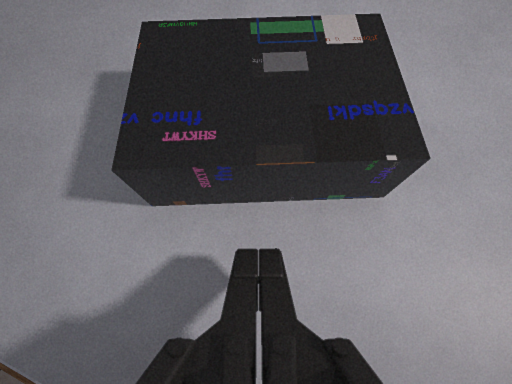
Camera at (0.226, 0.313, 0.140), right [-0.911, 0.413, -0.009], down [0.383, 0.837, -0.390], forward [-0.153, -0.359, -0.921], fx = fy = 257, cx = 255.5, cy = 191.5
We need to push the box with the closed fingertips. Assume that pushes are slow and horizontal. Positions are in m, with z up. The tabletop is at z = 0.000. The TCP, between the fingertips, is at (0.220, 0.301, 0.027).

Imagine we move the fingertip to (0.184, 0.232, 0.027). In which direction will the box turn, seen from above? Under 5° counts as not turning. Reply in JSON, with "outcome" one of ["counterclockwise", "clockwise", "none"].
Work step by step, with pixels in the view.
The push goes from (258, 265) to (266, 117).
In the view, it goes mostly up.
The center of mass is at (264, 110). Projected to the push's height, it's at (264, 105).
The push's line passes through the center of mass.
Pushing up, through the center of mass, slides it with almost no turn.
Answer: {"outcome": "none"}

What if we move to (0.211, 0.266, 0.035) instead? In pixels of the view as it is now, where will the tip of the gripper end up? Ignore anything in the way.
(245, 182)

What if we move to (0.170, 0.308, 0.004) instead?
(350, 243)

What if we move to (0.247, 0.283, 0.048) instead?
(168, 243)

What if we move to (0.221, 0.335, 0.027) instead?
(295, 352)

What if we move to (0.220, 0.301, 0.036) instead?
(258, 262)

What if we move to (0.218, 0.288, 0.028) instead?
(251, 236)

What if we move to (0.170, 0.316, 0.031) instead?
(381, 247)
